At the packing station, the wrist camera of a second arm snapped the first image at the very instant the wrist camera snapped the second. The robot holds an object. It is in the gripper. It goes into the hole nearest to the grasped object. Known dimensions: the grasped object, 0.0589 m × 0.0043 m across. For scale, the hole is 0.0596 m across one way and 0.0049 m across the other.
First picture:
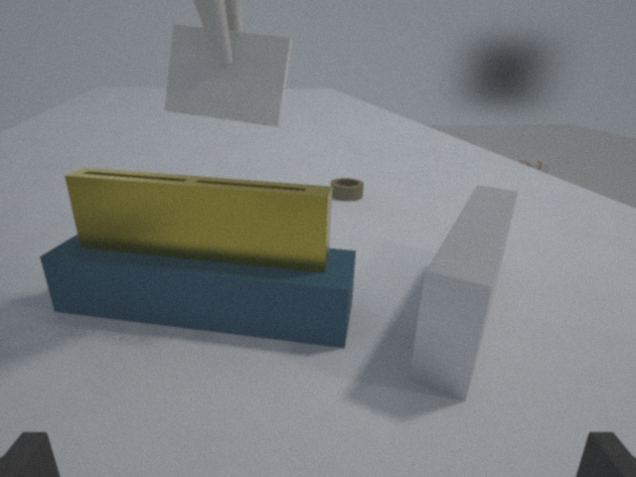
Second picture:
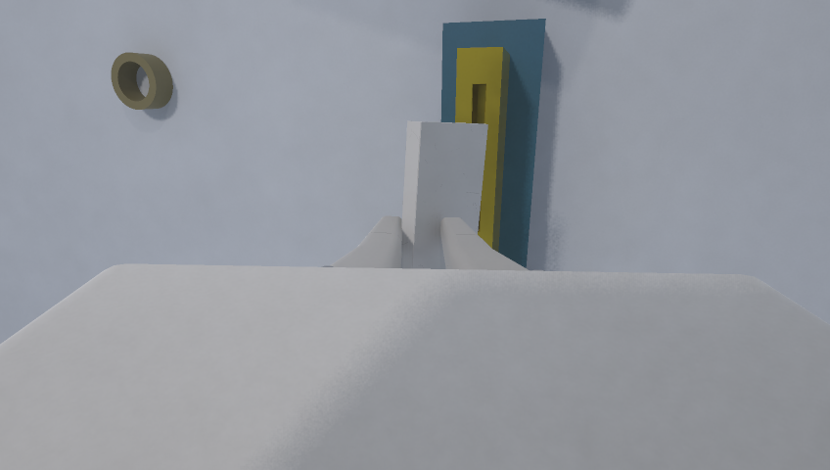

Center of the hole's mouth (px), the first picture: (250,185)
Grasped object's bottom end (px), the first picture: (221,118)
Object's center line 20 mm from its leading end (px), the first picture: (226,77)
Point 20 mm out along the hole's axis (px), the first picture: (248,147)
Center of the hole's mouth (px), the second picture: (476,161)
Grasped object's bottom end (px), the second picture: (474,212)
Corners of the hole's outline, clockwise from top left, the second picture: (472,84), (485,84), (479,231), (467,231)
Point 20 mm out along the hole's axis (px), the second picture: (469,169)
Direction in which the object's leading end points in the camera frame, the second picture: [0.55, -0.17, 0.82]
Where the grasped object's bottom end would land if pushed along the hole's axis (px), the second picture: (485,191)
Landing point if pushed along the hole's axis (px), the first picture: (225,185)
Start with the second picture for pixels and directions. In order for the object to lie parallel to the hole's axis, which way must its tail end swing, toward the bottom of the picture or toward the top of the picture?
Down
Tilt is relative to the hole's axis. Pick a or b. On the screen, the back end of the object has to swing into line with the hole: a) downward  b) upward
a
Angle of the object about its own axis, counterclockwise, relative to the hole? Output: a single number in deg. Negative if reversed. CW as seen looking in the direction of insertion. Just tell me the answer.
-2
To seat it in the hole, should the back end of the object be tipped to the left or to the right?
right
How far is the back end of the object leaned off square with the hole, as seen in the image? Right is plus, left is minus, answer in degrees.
-18°
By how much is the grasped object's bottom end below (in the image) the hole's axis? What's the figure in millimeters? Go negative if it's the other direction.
12
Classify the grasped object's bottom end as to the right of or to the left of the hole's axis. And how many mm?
4 mm right
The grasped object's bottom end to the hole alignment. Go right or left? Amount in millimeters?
4 mm left
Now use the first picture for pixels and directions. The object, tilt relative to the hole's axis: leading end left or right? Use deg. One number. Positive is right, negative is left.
-10
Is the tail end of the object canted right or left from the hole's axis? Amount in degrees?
10° right
